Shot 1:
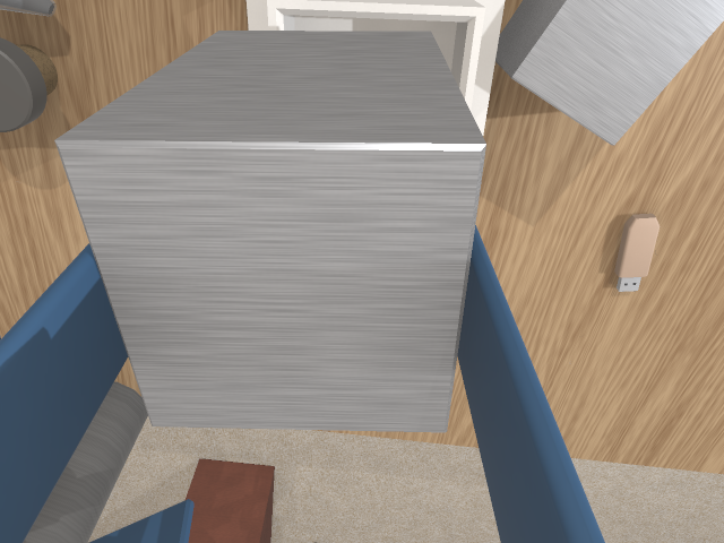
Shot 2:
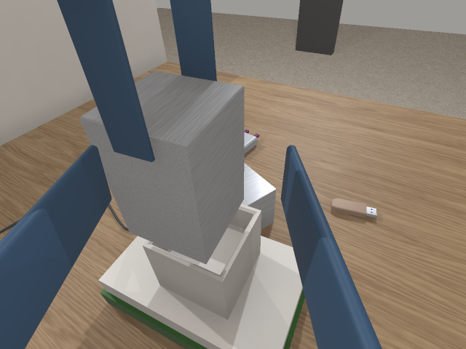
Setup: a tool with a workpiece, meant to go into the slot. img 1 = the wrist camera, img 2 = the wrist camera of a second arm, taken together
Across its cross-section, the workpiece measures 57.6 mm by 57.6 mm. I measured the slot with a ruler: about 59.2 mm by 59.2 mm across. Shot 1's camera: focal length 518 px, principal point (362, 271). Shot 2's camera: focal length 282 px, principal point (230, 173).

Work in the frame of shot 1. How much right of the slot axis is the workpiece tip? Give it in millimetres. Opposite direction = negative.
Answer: -12.6

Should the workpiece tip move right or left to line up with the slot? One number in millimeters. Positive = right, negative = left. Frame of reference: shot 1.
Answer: 12.6

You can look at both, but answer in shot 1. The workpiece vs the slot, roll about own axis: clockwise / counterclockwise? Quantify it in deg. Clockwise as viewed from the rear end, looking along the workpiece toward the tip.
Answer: Counterclockwise, 2 deg

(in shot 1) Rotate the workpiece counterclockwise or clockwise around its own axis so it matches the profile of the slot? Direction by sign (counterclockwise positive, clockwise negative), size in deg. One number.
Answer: -2

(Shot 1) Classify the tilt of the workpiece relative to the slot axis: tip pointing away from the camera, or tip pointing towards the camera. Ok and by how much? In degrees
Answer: Towards, 1 deg

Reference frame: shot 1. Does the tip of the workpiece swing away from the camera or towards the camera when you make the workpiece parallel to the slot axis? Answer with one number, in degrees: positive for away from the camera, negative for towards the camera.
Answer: 1

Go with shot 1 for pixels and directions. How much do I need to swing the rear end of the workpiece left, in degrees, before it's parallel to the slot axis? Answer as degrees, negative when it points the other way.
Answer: 0
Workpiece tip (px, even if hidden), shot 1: (328, 134)
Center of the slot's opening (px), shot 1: (371, 113)
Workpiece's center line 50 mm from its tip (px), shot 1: (310, 209)
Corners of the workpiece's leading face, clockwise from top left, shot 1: (222, 32), (428, 33), (416, 217), (247, 215)
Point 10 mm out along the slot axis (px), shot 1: (370, 121)
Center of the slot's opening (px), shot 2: (204, 227)
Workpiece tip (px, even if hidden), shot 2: (189, 215)
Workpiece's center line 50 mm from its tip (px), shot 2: (178, 159)
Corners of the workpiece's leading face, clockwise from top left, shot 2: (177, 179), (242, 200), (205, 263), (131, 232)
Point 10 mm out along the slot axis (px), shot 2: (203, 219)
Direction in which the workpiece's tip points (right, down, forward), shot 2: [0.03, 0.75, 0.66]
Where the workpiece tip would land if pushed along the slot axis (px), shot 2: (195, 239)
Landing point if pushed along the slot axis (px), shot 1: (335, 109)

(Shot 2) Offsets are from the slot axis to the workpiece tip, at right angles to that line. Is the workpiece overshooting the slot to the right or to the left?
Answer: left

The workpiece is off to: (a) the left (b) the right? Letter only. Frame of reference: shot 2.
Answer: a
